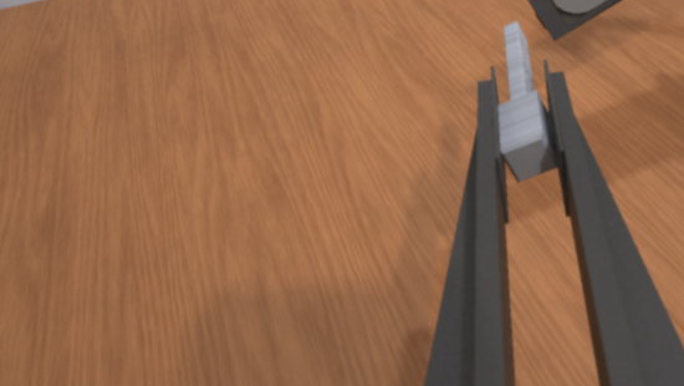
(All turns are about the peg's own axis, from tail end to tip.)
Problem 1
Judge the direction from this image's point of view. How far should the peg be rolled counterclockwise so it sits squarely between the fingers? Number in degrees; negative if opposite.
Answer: -18
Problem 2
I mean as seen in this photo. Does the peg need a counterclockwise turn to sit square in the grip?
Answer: No
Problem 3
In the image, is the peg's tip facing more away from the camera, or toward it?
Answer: Away
